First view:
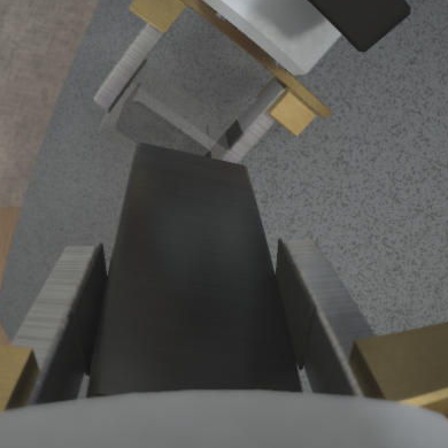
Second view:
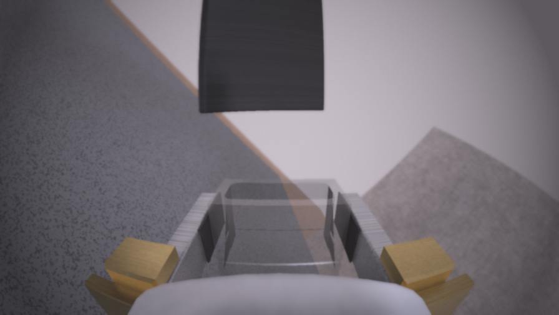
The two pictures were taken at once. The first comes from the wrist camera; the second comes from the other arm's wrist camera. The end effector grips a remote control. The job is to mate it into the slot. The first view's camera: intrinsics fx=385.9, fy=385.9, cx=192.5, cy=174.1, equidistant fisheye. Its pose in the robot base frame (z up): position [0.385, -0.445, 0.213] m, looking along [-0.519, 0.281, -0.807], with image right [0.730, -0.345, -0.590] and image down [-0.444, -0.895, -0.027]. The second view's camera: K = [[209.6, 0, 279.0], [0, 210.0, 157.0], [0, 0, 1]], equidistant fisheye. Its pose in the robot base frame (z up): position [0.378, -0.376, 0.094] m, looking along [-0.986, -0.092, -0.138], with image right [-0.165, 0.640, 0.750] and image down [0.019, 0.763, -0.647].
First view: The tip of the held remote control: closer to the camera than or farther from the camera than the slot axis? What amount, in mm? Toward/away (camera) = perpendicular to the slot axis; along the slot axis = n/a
closer, 4.7 mm

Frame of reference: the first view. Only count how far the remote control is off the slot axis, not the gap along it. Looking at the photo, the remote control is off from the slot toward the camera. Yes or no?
Yes

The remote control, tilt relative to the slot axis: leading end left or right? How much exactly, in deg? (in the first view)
0°

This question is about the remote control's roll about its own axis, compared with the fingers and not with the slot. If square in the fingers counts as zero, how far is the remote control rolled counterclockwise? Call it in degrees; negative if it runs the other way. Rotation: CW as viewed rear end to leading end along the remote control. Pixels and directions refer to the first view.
-16

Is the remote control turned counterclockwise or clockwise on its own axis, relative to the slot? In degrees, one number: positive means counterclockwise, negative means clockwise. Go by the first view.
+24
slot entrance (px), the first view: [164, 140]
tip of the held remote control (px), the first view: [188, 171]
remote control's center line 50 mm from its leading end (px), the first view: [191, 259]
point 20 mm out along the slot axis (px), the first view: [162, 161]
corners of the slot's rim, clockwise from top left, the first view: [135, 98], [214, 153], [191, 179], [112, 127]
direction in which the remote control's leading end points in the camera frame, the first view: [-0.02, -0.52, 0.85]
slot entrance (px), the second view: [279, 190]
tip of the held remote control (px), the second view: [262, 110]
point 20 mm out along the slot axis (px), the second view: [279, 147]
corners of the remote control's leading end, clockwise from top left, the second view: [198, 112], [304, 109], [326, 110], [199, 113]
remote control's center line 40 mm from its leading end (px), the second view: [262, 8]
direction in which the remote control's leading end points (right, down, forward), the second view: [0.00, 0.97, 0.25]
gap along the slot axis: 35.8 mm
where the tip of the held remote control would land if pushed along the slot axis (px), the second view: [263, 200]
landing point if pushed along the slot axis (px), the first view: [187, 132]
